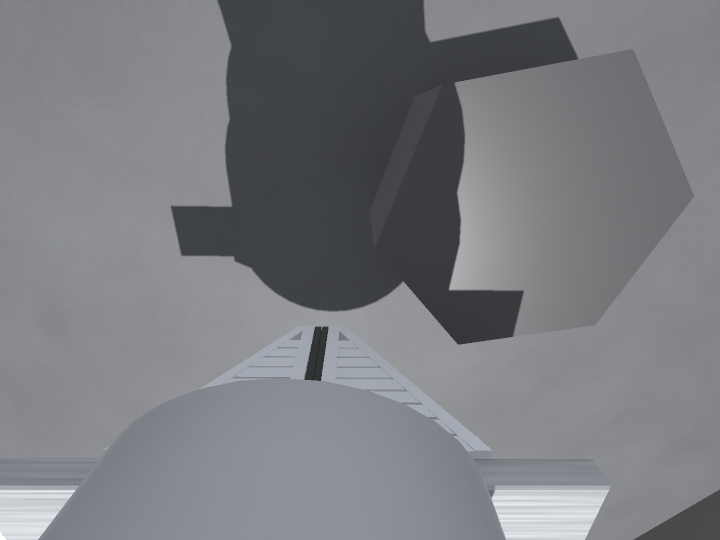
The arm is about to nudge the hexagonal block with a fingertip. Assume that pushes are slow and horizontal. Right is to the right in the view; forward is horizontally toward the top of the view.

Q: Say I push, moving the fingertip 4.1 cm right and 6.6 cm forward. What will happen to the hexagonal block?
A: It slides, and turns clockwise by about 50° (seen from above).
